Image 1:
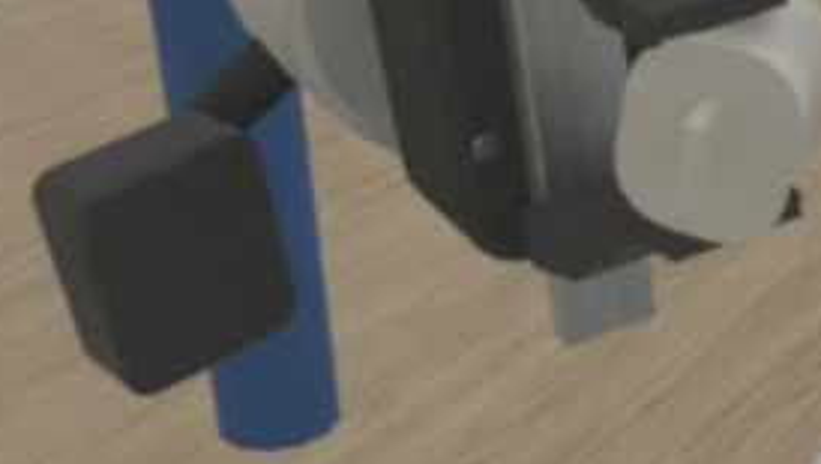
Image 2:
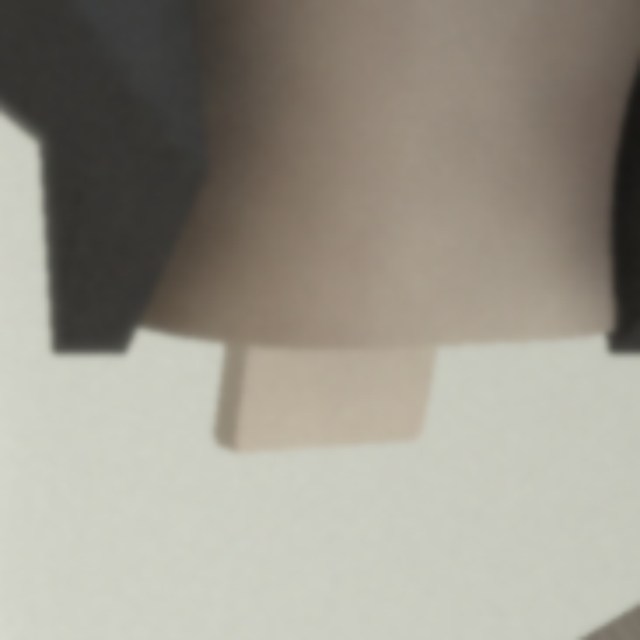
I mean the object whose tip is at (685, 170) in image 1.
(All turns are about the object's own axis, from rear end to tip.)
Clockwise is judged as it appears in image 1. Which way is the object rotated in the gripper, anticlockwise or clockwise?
clockwise
